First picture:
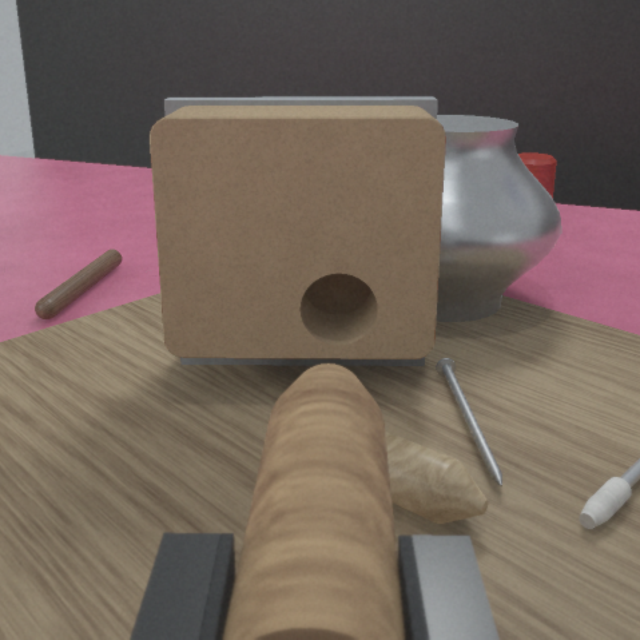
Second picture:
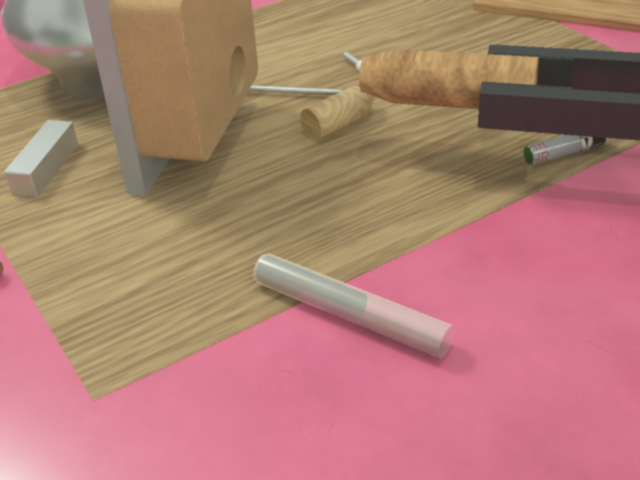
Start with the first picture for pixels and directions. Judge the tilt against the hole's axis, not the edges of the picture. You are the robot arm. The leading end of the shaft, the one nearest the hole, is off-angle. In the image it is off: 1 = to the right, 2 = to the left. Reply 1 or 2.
1
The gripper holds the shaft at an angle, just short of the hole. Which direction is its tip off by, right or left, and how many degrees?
Right, 2 degrees
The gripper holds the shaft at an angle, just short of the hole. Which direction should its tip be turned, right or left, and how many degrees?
Left, 2 degrees
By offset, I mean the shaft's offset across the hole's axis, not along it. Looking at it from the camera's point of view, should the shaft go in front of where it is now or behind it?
behind
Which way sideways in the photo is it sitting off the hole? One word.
left
